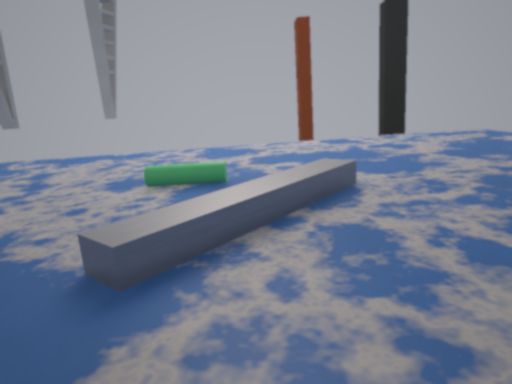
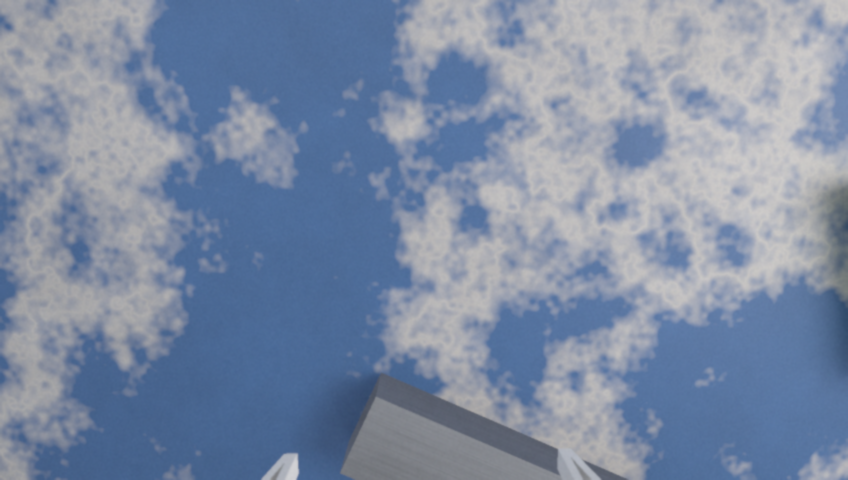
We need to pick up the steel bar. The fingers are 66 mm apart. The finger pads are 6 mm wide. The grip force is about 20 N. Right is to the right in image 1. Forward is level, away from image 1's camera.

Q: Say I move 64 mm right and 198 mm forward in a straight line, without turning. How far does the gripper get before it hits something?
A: All the way
